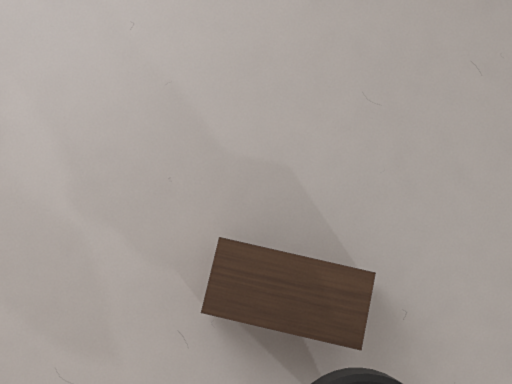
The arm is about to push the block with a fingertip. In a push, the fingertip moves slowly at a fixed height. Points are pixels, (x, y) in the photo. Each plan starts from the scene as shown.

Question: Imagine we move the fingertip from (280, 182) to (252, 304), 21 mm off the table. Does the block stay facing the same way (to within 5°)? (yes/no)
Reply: no

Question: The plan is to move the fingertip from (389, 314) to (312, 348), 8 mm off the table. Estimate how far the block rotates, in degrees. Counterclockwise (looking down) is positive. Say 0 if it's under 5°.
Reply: -26

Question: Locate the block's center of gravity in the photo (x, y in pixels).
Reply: (286, 292)

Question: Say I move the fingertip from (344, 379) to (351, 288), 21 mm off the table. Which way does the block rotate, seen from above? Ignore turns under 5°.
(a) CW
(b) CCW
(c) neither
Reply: b
